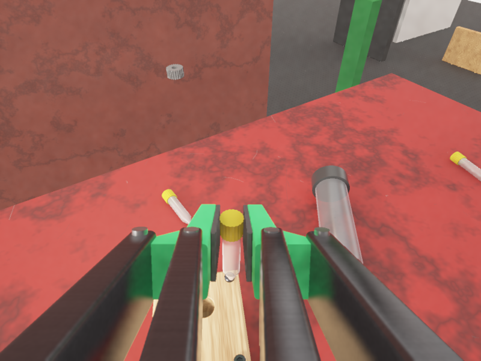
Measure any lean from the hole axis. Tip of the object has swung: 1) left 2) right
1

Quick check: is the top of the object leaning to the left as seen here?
No.

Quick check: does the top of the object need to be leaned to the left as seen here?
Yes.

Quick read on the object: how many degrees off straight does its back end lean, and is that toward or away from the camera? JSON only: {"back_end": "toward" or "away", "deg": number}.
{"back_end": "away", "deg": 4}

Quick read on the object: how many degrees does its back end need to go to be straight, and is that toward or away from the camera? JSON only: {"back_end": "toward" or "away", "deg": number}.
{"back_end": "toward", "deg": 4}

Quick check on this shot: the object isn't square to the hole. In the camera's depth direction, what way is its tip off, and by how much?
Toward the camera, 4°

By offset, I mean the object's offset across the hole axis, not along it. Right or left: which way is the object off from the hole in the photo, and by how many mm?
Right, 15.8 mm

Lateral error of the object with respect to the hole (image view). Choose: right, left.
Right

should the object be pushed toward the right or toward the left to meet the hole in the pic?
toward the left
